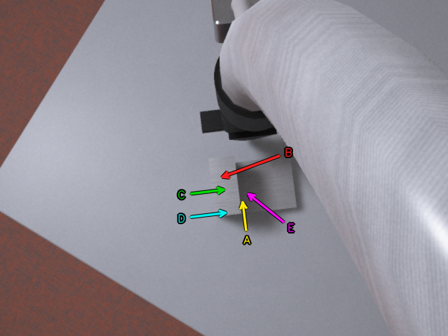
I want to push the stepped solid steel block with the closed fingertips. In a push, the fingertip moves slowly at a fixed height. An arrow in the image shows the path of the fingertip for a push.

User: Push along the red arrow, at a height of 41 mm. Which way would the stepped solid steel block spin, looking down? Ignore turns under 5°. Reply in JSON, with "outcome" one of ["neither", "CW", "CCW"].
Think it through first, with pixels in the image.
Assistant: The push goes from (279, 155) to (222, 176).
In the image, it goes mostly left.
The center of mass is at (240, 187).
The push's line passes above the center of mass.
Pushing left, above the center of mass, turns it counterclockwise.
Answer: {"outcome": "CCW"}
